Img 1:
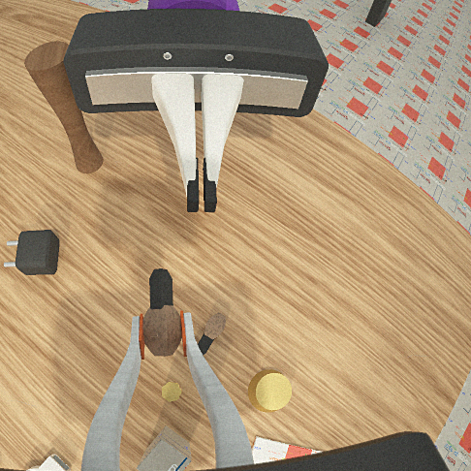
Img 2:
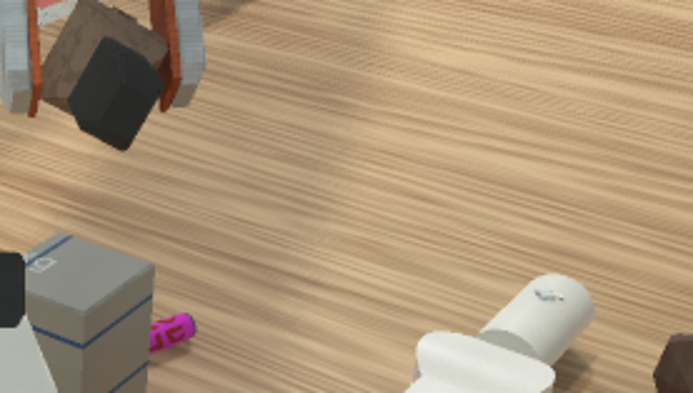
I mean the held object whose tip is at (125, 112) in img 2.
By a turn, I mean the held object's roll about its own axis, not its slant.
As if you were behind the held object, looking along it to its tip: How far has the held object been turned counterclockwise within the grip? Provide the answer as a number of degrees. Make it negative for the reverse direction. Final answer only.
30
